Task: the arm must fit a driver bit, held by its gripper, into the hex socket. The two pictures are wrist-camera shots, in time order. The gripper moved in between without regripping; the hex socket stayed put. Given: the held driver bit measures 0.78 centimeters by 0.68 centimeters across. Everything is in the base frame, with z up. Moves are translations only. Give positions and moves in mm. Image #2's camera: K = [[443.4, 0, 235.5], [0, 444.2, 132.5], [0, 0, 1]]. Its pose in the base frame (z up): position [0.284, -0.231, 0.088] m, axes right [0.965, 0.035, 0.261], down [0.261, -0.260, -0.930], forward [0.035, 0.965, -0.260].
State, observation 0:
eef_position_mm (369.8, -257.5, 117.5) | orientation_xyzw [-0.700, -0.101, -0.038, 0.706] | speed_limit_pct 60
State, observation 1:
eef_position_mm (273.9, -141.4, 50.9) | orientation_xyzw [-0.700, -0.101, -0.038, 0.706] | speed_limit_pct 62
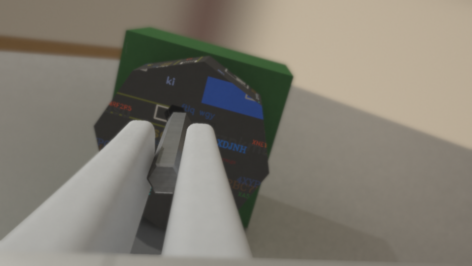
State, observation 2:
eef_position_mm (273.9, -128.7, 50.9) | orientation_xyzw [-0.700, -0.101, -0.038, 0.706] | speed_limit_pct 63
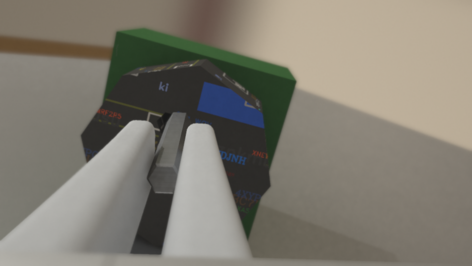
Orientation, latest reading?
[-0.700, -0.101, -0.038, 0.706]
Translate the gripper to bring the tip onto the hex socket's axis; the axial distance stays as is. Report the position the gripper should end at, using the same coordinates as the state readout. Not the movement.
(269.9, -128.7, 47.3)
